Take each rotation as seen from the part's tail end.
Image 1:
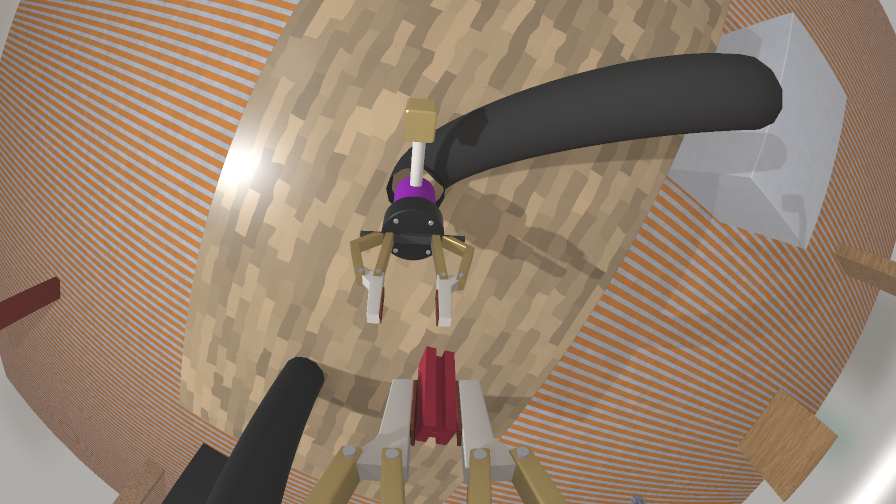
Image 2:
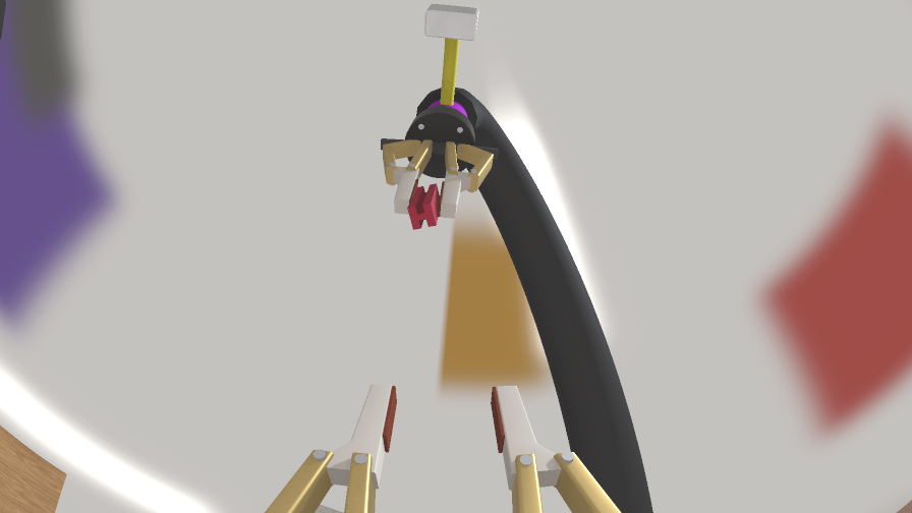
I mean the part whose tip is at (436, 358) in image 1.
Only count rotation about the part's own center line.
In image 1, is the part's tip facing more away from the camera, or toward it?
Away
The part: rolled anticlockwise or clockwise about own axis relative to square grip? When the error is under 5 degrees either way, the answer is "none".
Clockwise
